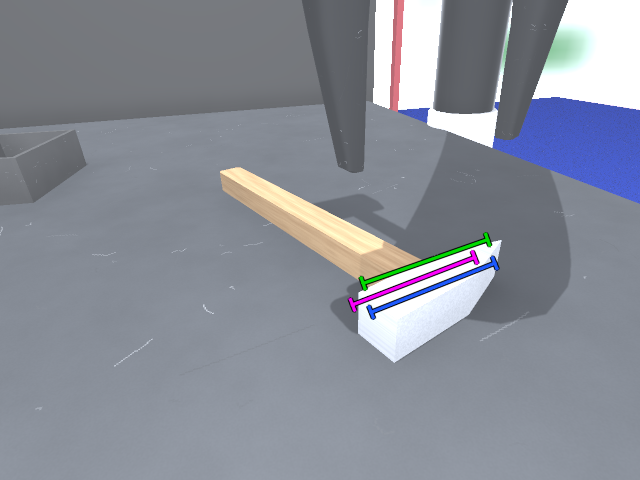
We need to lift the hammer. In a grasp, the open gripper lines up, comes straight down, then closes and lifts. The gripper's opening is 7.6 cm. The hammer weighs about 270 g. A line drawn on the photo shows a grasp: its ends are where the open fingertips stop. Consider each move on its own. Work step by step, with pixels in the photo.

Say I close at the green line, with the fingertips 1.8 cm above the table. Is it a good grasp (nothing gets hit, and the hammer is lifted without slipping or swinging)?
Open fingertips: [363, 283] and [487, 239]
Way in: clear.
The fingers overlap it by 0.4 cm from their tips.
They meet a corner or a slope.
That's too steep for friction to hold.
Answer: No

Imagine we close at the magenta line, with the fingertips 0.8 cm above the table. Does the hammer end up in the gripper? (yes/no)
Open fingertips: [352, 304] and [474, 257]
Way in: clear.
The fingers overlap it by 1.4 cm from their tips.
Width at the pads: 1.9 cm
Once gripped, the pads press on it head-on.
Weight: about 270 g
Center of mass: [404, 279], 0.5 cm horizontally from the middle of where it's gripped
The pads can hold that.
Answer: yes
